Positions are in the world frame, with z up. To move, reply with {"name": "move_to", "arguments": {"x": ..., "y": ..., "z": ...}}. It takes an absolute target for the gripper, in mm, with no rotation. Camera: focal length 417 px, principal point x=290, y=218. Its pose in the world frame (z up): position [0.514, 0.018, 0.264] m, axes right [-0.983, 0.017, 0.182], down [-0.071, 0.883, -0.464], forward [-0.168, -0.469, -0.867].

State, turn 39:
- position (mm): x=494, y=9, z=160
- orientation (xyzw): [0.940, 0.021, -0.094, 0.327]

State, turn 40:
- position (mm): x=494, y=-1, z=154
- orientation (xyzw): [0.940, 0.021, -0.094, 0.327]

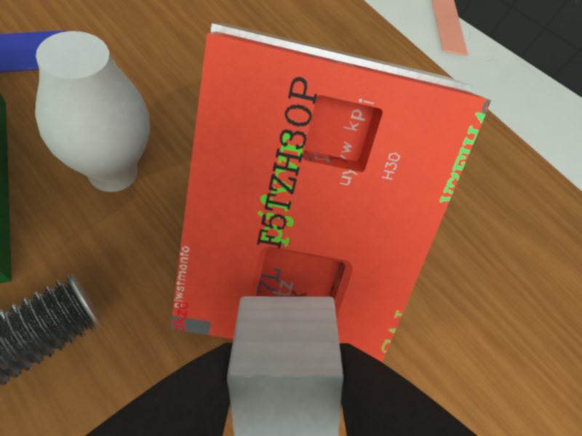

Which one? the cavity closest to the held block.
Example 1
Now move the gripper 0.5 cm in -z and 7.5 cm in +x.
{"name": "move_to", "arguments": {"x": 569, "y": -1, "z": 149}}

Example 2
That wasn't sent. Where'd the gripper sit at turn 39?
x=494, y=9, z=160

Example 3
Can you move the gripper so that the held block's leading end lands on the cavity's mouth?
{"name": "move_to", "arguments": {"x": 489, "y": -15, "z": 143}}
